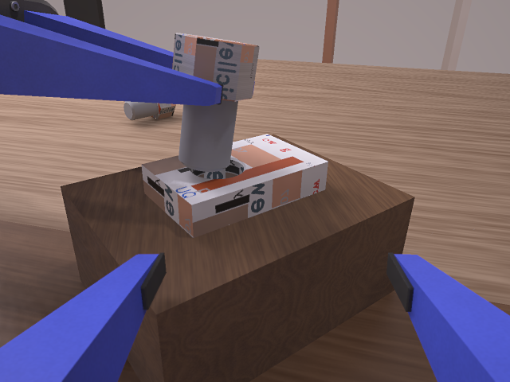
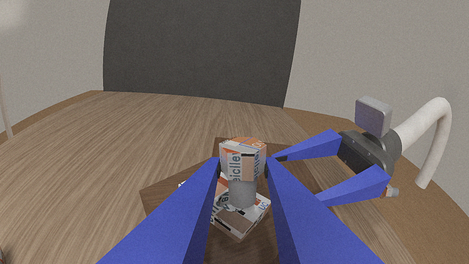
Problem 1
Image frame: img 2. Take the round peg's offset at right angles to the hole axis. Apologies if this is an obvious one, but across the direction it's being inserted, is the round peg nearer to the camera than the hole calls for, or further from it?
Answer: nearer
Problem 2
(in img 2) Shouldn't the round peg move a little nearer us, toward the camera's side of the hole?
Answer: No
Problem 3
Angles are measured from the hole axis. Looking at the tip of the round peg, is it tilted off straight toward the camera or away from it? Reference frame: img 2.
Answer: Toward
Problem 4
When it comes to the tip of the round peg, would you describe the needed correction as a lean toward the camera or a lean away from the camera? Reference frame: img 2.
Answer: Away
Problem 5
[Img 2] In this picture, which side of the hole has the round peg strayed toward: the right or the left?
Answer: It has strayed toward the right.
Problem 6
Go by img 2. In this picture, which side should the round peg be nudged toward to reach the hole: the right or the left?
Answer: It should be nudged toward the left.
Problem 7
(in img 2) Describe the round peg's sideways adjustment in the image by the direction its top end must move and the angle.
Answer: Right, 10°
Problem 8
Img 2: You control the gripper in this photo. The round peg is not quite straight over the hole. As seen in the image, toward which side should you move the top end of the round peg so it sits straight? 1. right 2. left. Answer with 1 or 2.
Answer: 1
